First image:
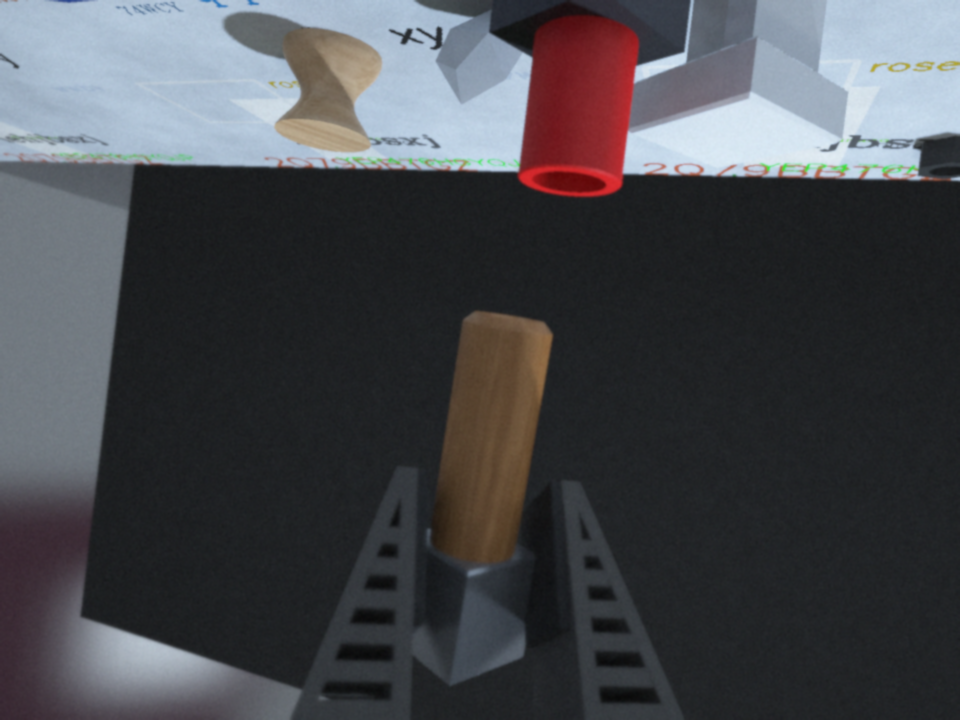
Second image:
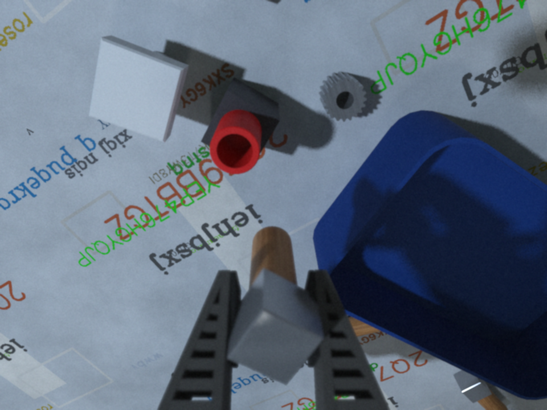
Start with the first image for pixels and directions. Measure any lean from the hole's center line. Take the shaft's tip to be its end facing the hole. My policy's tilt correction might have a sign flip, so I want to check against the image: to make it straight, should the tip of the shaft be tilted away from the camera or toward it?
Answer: The tip should be tilted away from the camera.
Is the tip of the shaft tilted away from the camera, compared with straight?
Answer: No
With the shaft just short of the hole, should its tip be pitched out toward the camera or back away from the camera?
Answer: Back away from the camera
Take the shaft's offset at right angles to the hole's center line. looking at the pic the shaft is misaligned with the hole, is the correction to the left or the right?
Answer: to the right
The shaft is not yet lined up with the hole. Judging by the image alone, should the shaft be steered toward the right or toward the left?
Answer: Toward the right
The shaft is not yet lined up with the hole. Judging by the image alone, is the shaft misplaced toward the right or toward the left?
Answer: Toward the left
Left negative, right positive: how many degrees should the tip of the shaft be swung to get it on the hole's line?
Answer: -3°
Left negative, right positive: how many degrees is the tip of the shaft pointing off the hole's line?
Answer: 3°
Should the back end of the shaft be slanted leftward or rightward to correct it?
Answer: It should be slanted rightward.
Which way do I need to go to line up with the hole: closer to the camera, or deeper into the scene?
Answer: Deeper into the scene.
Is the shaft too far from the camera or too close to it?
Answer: Too close to the camera, by 28.9 mm.
